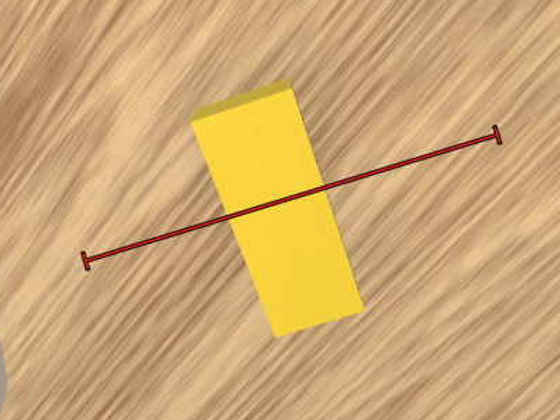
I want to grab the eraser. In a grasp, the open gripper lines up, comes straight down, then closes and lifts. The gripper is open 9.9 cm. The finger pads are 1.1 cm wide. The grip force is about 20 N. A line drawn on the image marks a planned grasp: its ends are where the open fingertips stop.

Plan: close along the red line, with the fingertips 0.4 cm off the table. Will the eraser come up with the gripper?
Yes.
